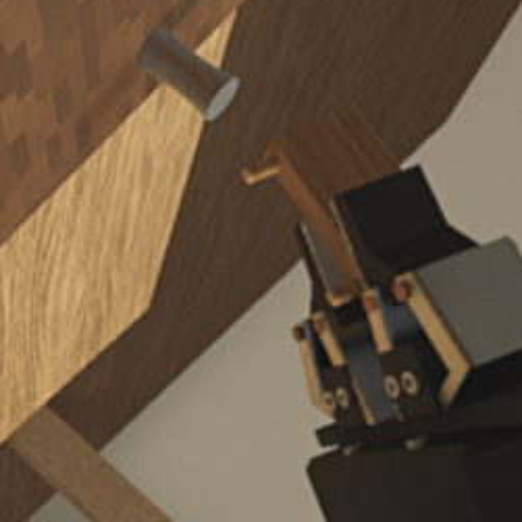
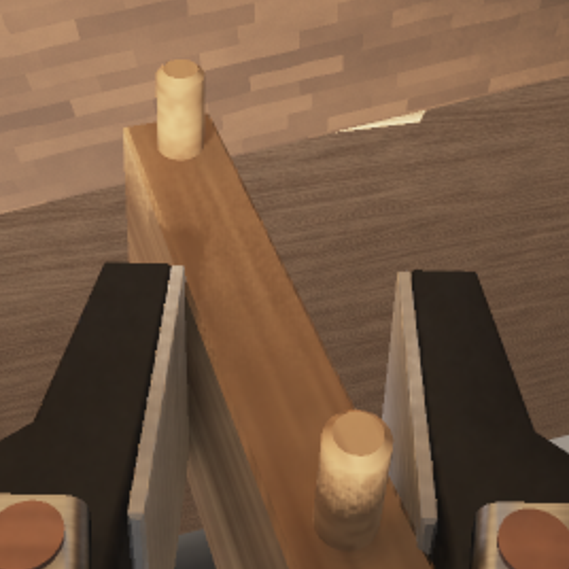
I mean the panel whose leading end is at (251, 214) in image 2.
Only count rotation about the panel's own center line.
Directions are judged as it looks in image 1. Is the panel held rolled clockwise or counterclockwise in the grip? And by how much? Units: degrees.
counterclockwise, 21 deg
